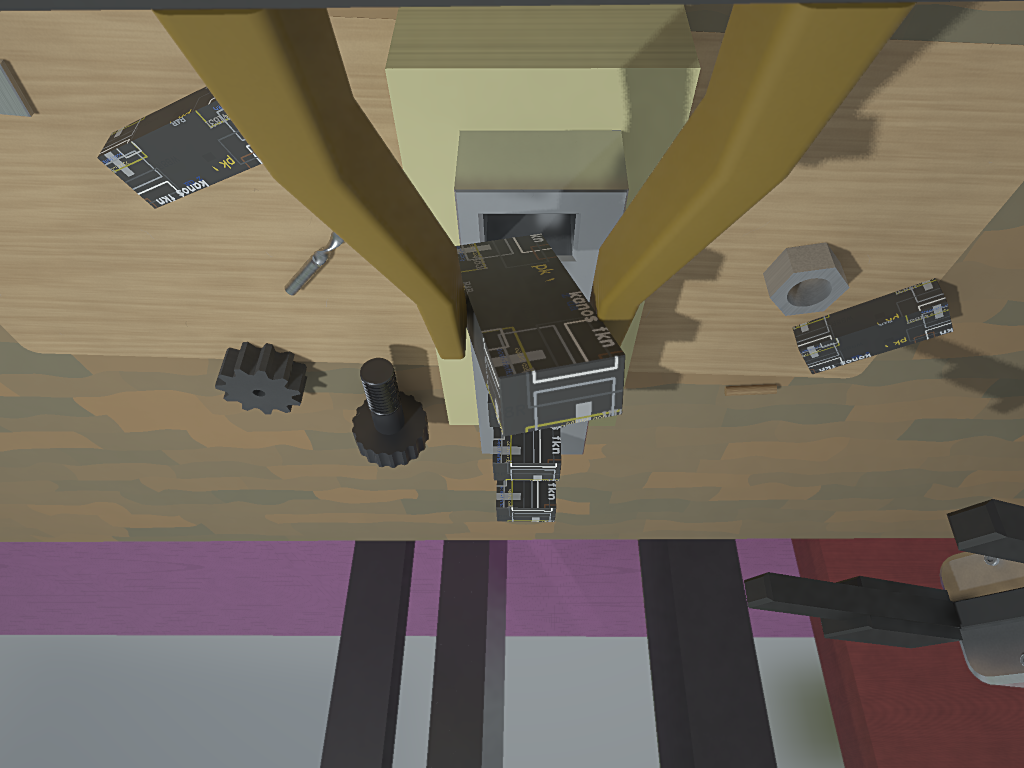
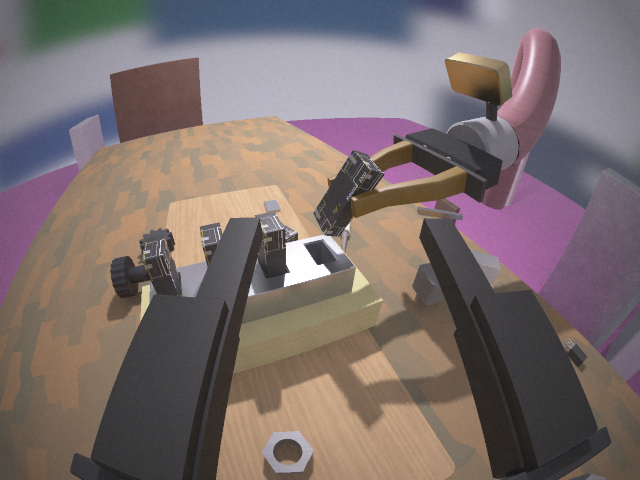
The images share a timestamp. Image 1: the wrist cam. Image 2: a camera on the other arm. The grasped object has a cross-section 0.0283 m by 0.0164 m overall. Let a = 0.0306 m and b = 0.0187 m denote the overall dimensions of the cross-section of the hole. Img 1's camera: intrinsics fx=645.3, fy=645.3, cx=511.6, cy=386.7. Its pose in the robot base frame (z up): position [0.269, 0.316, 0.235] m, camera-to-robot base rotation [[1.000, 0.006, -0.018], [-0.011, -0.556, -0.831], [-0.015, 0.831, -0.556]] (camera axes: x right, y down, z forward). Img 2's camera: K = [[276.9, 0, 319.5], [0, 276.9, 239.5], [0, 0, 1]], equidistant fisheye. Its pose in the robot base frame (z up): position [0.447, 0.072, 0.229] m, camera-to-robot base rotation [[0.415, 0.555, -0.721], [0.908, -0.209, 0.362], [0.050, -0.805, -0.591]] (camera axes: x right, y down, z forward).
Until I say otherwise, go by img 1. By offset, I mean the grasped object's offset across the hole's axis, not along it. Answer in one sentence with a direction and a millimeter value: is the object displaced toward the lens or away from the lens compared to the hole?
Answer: It is displaced 8.5 mm toward the lens.
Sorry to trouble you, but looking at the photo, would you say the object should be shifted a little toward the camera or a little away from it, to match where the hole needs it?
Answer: away
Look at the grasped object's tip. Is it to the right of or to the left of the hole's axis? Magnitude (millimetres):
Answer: 10.0 mm left
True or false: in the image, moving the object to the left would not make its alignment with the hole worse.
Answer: False
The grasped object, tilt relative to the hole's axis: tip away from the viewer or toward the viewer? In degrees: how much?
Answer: 21 degrees away
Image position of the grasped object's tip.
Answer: (497, 264)
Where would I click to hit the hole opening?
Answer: (529, 238)
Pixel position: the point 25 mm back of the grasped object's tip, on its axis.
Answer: (515, 301)
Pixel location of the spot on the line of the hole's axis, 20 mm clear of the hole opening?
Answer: (529, 282)
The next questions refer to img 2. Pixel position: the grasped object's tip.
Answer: (325, 225)
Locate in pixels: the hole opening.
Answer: (320, 251)
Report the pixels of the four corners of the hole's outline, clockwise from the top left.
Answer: (304, 244), (322, 240), (337, 259), (318, 264)
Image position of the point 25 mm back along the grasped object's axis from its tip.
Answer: (339, 204)
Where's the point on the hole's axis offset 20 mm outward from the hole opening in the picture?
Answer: (321, 233)
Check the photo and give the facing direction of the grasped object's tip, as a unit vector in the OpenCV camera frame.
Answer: [-0.46, 0.67, 0.58]
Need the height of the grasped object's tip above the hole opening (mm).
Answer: 20.9
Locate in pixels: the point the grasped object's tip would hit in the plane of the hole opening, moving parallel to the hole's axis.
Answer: (324, 243)
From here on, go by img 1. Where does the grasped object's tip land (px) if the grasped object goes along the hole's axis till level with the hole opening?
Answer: (499, 218)
